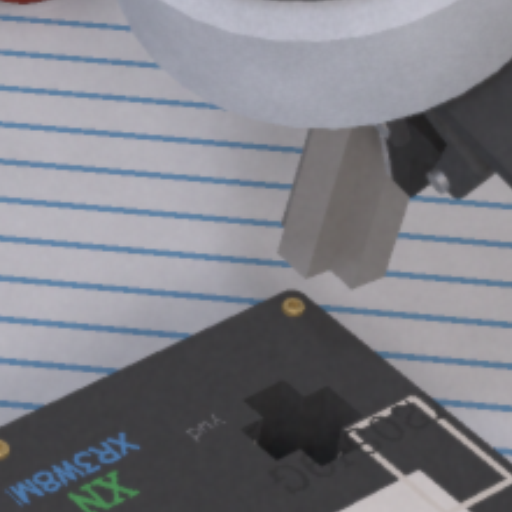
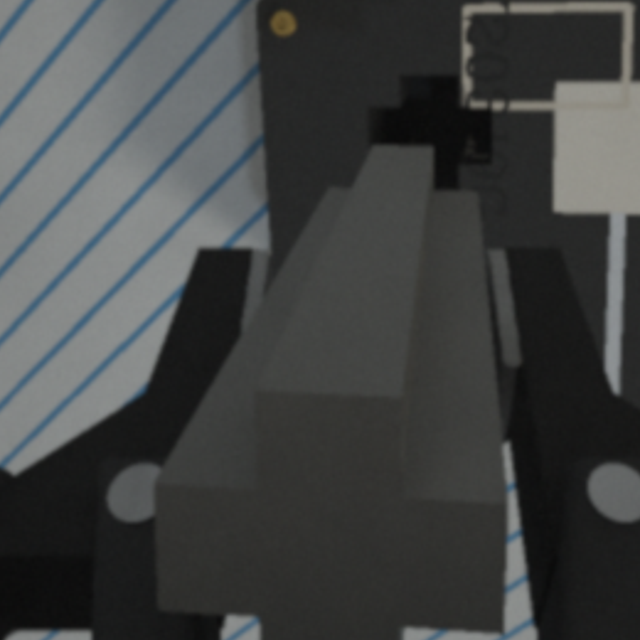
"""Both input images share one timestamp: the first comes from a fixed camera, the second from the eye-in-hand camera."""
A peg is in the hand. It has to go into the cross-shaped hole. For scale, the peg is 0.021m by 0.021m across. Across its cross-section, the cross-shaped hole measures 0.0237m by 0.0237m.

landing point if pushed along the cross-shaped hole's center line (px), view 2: [429, 139]
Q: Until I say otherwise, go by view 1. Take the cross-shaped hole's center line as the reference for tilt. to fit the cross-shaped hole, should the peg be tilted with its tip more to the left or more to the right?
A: right
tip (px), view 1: [332, 250]
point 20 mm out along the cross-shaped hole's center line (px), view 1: [316, 346]
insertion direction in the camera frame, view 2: [0.14, -0.23, 0.96]
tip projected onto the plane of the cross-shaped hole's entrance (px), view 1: [299, 424]
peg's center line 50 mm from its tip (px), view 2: [367, 379]
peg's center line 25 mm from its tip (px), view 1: [364, 145]
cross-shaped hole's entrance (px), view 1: [302, 422]
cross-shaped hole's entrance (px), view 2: [429, 135]
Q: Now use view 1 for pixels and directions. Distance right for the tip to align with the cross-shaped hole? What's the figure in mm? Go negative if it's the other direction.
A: 0.5
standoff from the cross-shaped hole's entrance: 44.4 mm
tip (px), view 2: [402, 218]
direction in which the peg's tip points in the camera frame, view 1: [-0.16, 0.67, 0.73]
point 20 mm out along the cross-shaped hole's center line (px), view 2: [419, 165]
